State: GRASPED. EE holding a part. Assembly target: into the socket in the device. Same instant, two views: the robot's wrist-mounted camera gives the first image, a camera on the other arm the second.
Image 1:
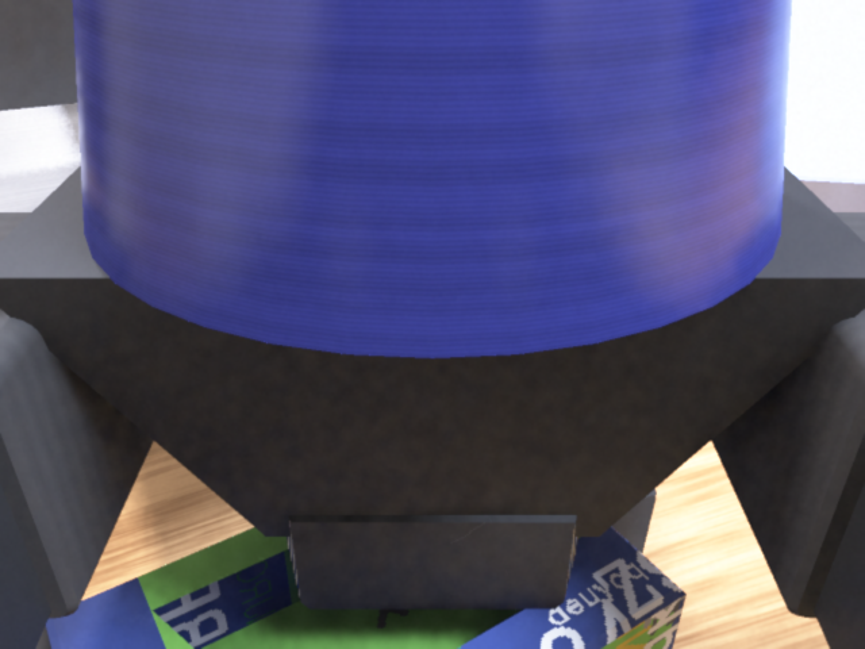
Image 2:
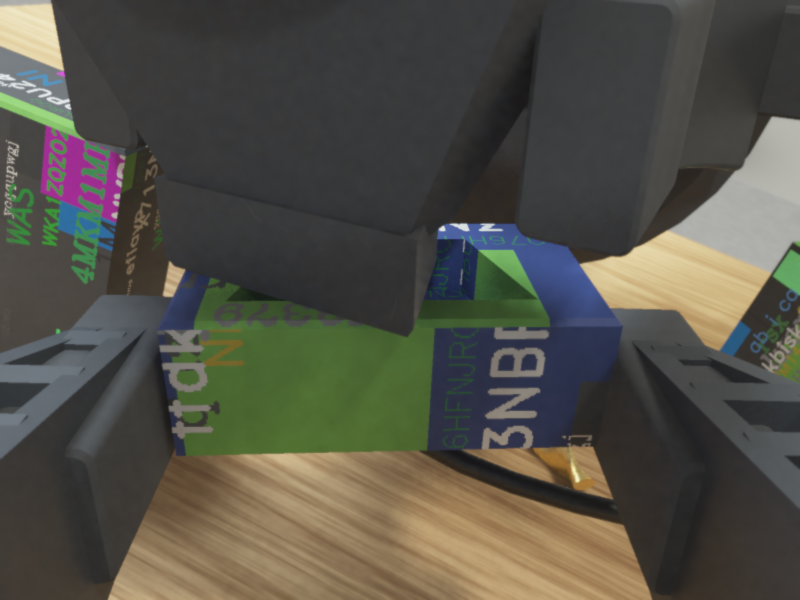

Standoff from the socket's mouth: 0.2 mm
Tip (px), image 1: (432, 541)
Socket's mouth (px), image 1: (375, 591)
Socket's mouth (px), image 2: (381, 266)
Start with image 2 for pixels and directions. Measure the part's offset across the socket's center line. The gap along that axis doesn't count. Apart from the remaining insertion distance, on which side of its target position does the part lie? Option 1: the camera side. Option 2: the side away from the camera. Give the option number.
1
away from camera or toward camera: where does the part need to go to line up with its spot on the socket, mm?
away from camera, 2.0 mm
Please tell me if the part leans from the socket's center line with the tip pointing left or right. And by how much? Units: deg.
0 degrees
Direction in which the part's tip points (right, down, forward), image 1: [0.00, 0.85, 0.53]
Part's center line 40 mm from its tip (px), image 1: (432, 83)
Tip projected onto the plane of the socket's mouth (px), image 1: (432, 542)
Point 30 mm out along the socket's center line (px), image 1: (357, 271)
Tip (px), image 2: (320, 273)
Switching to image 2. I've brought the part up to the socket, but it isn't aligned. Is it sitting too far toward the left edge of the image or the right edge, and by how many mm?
The left edge, 6.7 mm
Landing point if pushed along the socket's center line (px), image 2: (320, 274)
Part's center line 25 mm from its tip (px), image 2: (314, 31)
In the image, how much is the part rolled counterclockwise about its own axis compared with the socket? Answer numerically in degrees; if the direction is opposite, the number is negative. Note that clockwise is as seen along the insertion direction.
-33
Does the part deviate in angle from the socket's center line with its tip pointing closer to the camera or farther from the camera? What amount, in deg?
0 degrees
